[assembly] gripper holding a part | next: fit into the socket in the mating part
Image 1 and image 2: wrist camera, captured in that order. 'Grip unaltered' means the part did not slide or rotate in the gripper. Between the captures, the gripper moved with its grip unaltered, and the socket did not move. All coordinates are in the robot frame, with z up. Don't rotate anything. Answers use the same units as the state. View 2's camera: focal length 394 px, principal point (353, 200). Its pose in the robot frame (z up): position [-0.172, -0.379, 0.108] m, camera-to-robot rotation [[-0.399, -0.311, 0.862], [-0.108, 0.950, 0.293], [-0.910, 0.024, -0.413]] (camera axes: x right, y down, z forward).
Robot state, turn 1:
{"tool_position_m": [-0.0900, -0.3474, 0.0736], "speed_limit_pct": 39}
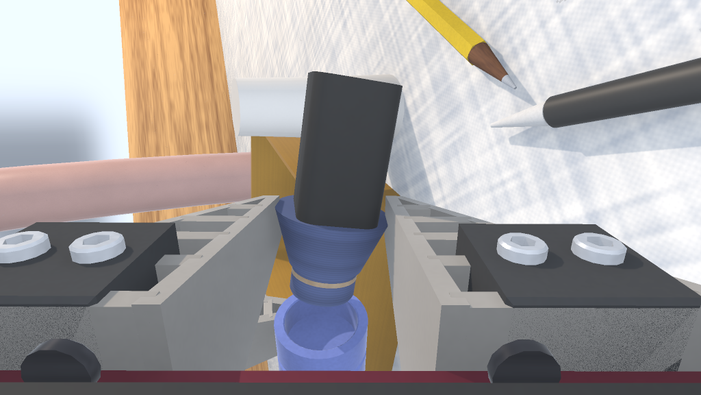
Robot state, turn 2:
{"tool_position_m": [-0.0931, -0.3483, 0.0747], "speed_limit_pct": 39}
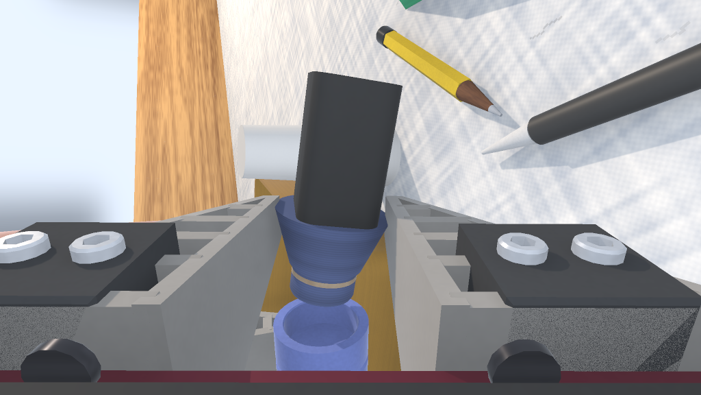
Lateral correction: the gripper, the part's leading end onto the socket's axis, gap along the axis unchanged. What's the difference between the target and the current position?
[-0.0030, 0.0001, 0.0012]
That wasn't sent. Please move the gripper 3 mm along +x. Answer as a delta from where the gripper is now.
[0.0030, 0.0000, 0.0000]
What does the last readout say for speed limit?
39%
